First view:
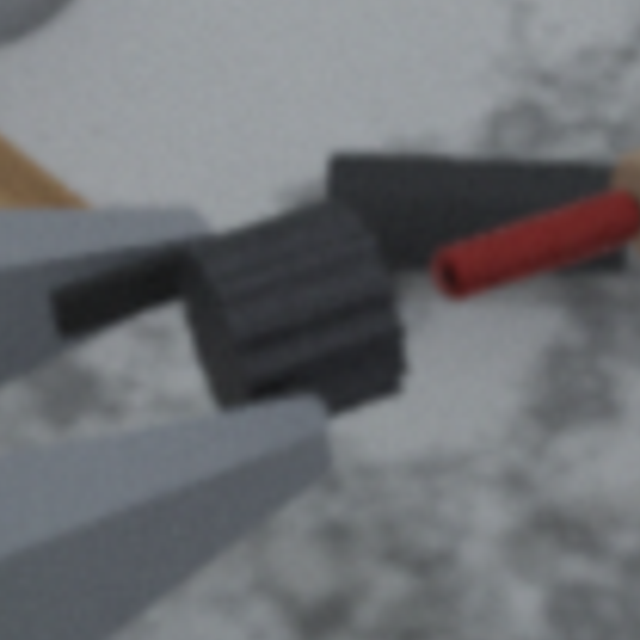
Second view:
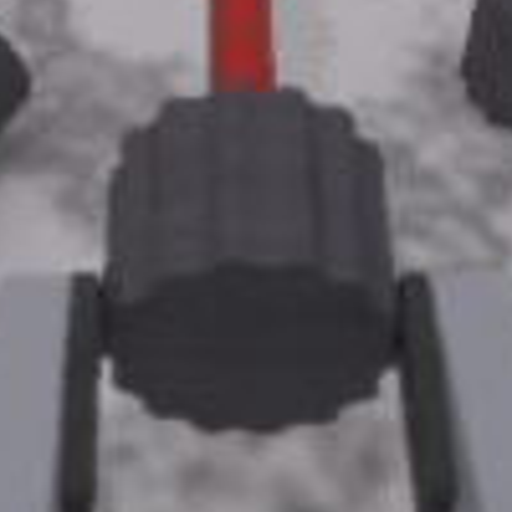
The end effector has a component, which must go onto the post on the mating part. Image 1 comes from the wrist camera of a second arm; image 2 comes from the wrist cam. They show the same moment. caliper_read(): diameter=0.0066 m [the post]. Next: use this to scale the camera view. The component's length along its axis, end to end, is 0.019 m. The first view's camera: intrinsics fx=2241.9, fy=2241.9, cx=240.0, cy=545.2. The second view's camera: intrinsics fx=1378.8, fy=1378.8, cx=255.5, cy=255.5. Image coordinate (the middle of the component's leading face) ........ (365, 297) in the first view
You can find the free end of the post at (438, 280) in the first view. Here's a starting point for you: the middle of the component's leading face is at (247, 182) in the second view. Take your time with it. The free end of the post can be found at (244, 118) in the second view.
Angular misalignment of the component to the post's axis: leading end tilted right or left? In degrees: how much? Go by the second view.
1 degree right
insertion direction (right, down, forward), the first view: [0.92, -0.34, 0.20]
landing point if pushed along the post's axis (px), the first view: (437, 271)
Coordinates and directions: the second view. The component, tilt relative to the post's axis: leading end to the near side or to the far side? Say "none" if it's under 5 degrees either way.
none
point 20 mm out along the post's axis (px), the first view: (282, 334)
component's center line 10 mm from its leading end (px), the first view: (285, 323)
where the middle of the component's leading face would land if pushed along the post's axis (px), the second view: (244, 108)
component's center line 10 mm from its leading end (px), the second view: (249, 269)
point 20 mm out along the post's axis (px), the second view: (251, 284)
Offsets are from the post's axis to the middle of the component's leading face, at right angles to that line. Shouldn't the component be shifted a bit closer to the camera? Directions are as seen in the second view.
No
